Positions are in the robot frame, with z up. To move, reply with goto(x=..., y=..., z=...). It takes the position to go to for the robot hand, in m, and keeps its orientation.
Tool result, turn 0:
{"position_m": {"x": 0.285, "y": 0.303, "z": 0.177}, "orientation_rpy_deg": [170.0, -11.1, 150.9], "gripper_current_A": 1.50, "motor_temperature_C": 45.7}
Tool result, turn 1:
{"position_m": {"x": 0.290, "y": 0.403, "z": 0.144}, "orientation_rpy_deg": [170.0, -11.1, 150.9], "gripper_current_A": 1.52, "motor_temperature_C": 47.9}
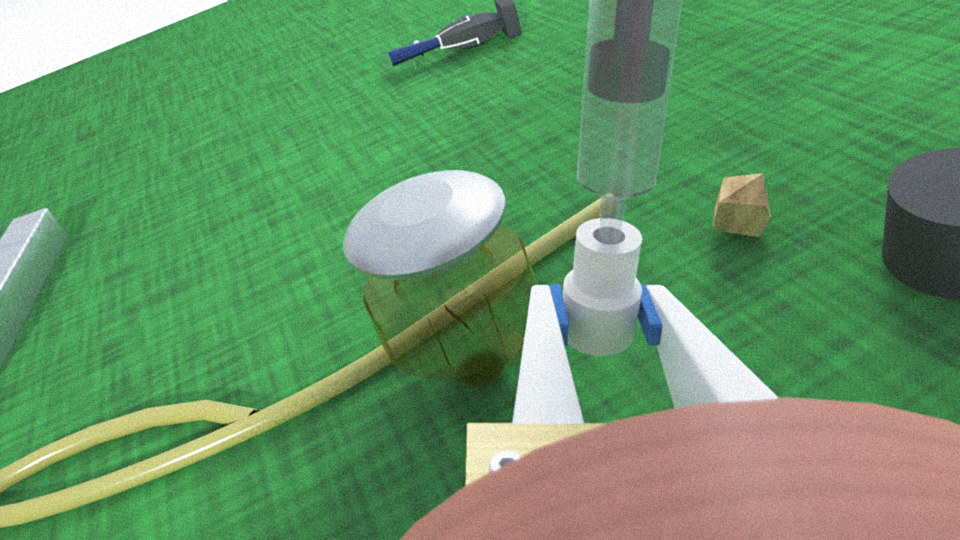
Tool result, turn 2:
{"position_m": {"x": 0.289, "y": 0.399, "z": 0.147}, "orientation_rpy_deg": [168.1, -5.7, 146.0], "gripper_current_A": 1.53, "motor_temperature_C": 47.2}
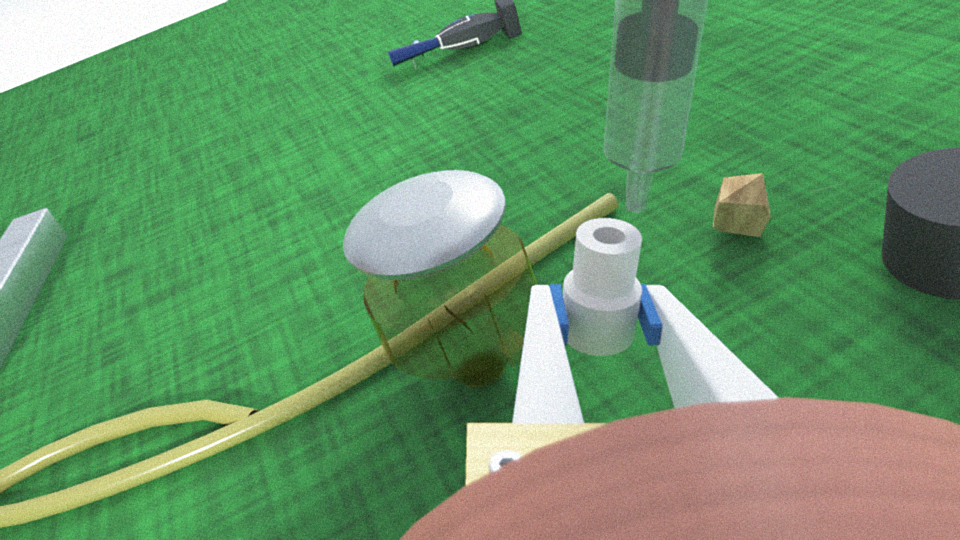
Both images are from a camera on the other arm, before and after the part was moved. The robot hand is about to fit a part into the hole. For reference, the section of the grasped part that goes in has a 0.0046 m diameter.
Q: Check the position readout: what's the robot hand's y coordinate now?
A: 0.399 m

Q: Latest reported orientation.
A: [168.1, -5.7, 146.0]

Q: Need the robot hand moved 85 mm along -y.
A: goto(x=0.289, y=0.314, z=0.147)

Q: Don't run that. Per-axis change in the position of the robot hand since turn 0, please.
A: {"x": 0.004, "y": 0.096, "z": -0.030}
